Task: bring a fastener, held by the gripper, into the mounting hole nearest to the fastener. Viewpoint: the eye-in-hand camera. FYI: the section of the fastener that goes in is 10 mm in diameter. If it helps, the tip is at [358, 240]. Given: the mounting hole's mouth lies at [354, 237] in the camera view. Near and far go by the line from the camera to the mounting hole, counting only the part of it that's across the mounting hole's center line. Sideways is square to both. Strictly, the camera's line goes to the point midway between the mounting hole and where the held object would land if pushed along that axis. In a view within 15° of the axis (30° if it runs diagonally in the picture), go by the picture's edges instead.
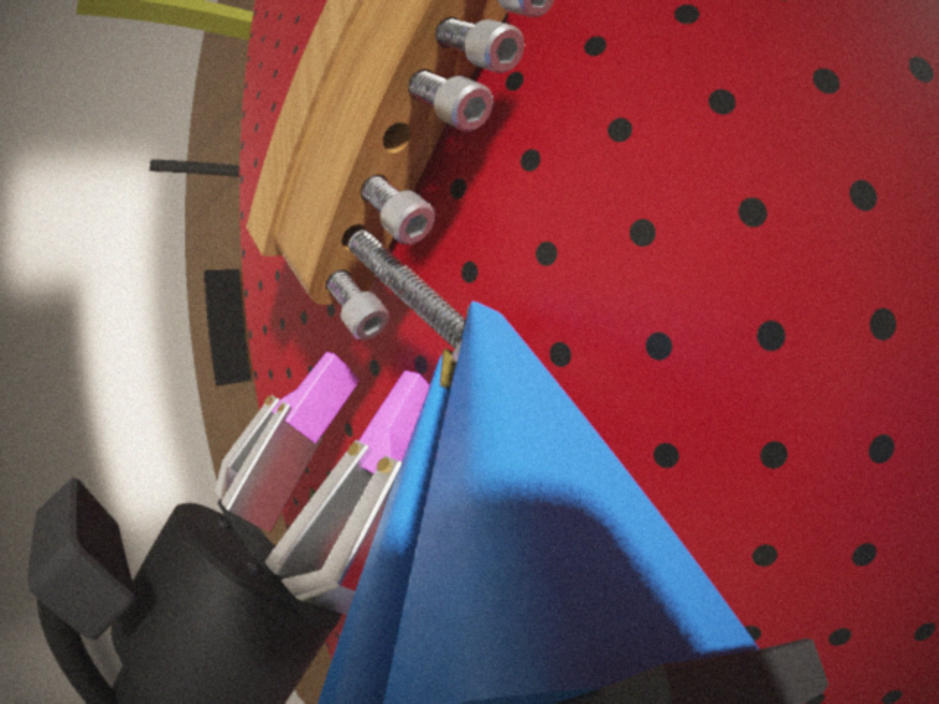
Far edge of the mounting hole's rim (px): [362, 244]
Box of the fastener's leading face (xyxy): [348, 230, 368, 251]
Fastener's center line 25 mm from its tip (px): [399, 278]
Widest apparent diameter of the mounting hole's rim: 30 px
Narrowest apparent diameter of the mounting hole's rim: 22 px
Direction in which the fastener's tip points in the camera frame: [-0.70, -0.64, 0.32]
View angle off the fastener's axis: 50.9°
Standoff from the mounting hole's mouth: 2.6 mm
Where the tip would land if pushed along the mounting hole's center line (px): [355, 237]
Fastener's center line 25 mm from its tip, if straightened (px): [392, 278]
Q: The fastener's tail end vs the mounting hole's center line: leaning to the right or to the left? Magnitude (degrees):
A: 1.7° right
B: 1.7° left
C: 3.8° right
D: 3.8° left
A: C
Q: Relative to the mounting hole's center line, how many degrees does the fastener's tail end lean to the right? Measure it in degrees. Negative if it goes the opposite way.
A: 3.8
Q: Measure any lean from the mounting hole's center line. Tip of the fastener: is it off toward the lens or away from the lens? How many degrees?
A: Toward the lens, 7.1°
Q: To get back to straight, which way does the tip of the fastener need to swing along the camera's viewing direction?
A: Away from the camera
